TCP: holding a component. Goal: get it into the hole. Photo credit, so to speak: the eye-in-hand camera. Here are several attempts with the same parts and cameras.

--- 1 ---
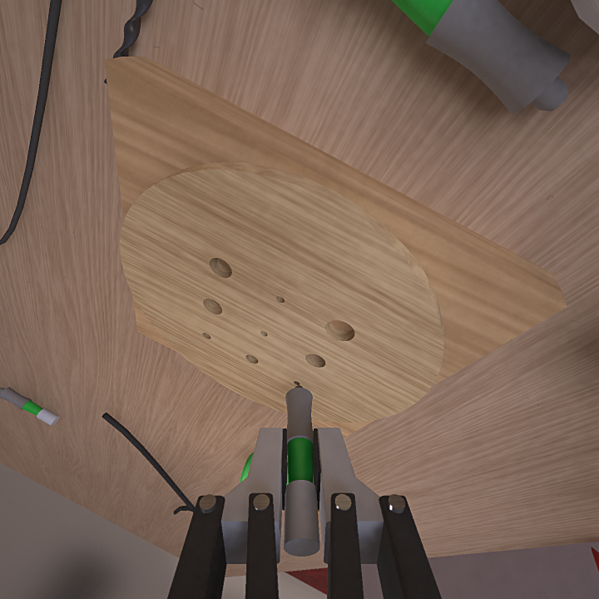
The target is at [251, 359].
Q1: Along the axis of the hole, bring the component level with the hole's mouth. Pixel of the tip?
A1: [300, 383]

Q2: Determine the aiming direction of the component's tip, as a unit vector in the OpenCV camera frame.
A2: [0.00, -0.48, 0.88]

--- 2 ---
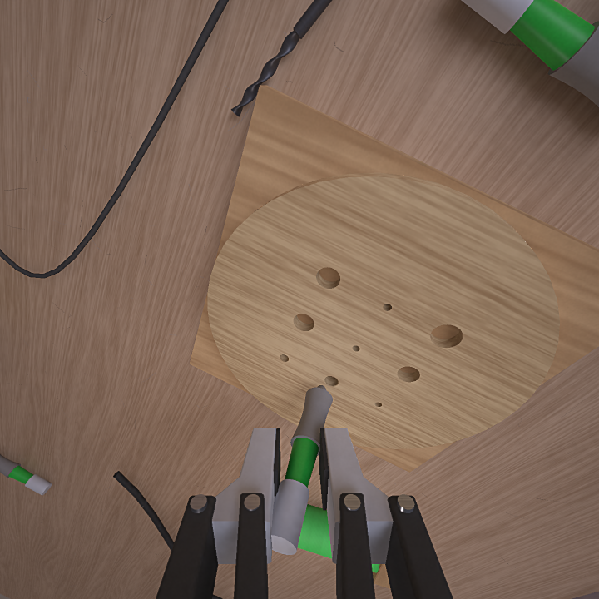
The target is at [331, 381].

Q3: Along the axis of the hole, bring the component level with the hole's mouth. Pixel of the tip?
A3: [322, 384]

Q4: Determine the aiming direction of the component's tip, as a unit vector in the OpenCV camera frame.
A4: [0.27, -0.49, 0.83]

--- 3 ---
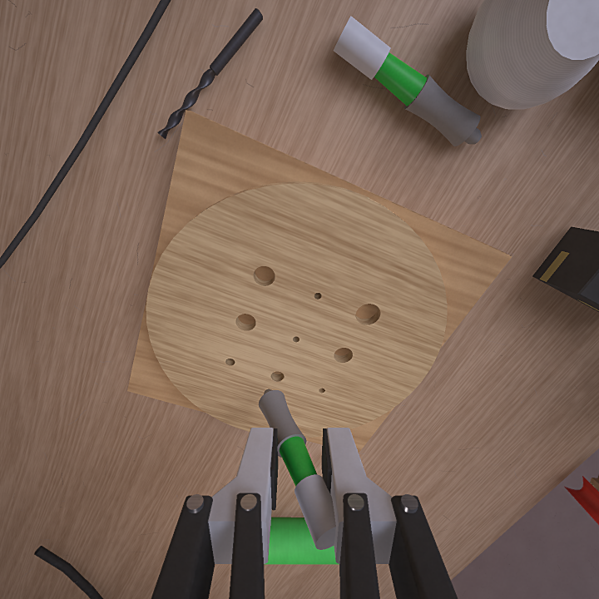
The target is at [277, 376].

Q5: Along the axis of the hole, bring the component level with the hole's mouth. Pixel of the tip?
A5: [269, 376]

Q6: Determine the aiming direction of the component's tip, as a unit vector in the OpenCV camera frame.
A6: [-0.36, -0.43, 0.83]

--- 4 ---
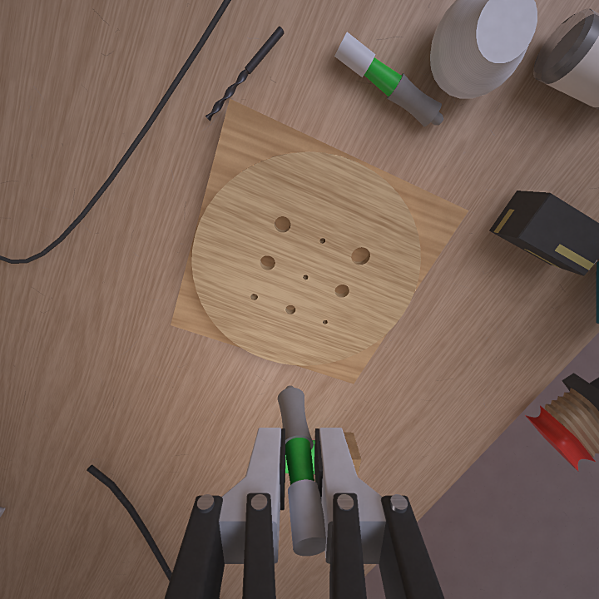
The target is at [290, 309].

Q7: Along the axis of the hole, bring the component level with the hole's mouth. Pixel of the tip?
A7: [290, 319]

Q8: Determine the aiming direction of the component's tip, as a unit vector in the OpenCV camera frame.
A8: [-0.11, -0.48, 0.87]

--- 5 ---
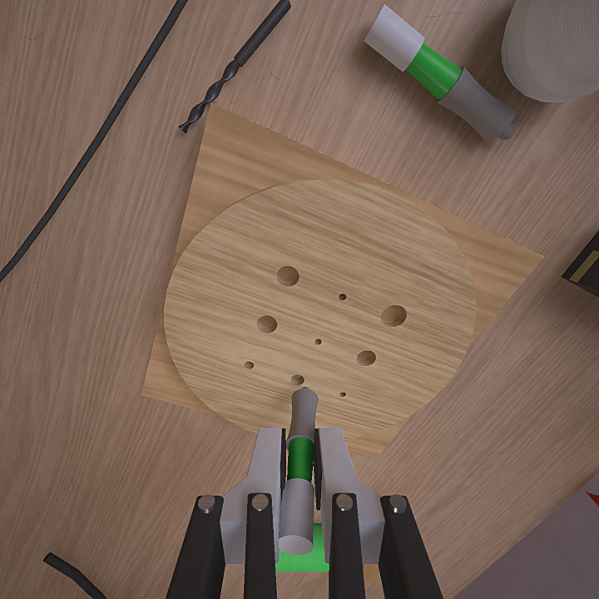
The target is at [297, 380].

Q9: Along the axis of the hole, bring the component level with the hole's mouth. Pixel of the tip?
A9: [305, 383]

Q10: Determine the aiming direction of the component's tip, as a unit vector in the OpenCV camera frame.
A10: [0.08, -0.45, 0.89]

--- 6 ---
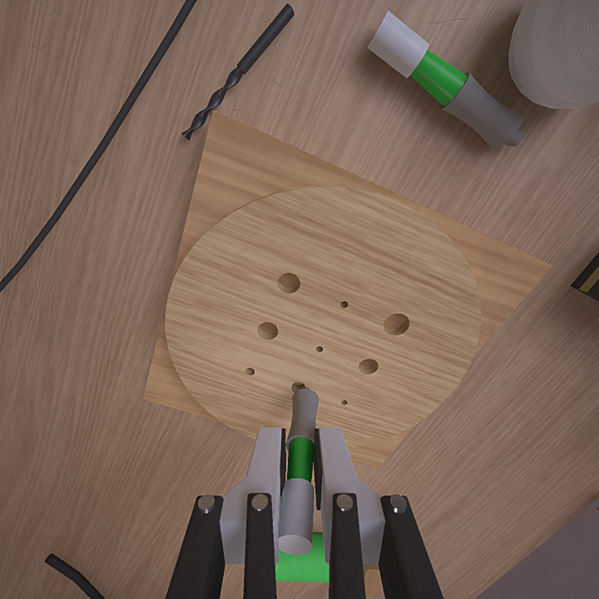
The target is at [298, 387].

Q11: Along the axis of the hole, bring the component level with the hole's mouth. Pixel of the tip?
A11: [306, 387]

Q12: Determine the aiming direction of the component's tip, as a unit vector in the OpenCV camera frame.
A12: [0.09, -0.45, 0.89]

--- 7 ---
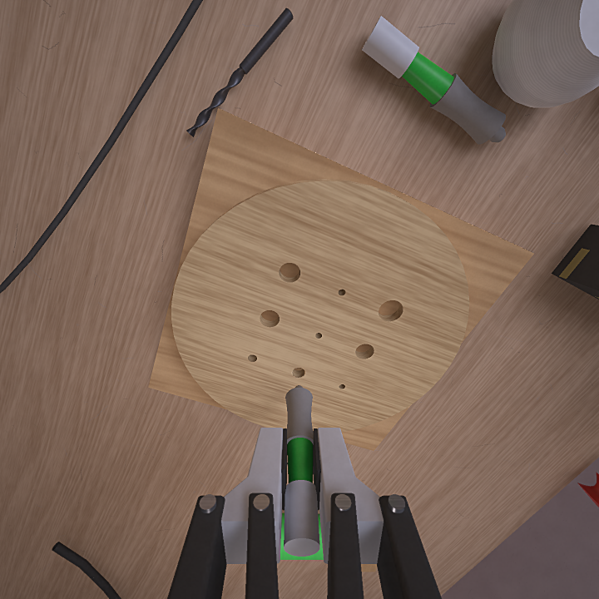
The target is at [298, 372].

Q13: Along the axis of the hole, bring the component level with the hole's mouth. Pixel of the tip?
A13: [298, 372]

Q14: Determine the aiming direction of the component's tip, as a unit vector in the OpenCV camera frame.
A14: [0.00, -0.48, 0.88]

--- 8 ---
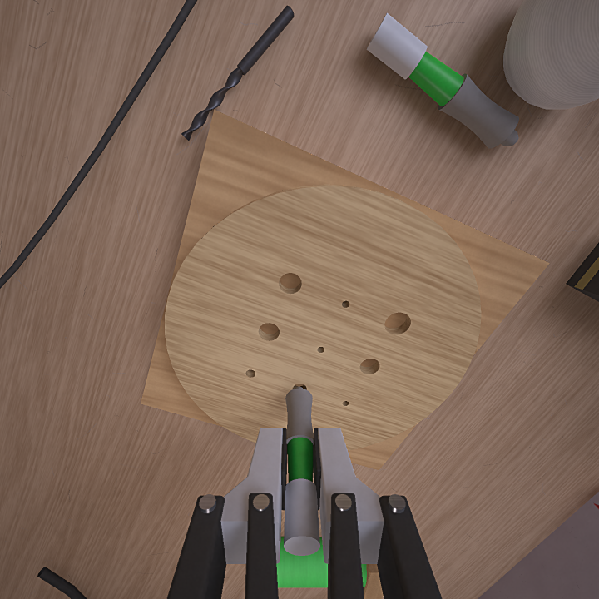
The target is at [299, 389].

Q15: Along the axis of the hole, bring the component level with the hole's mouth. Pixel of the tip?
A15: [298, 389]

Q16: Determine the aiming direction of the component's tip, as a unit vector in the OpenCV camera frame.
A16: [0.00, -0.46, 0.89]
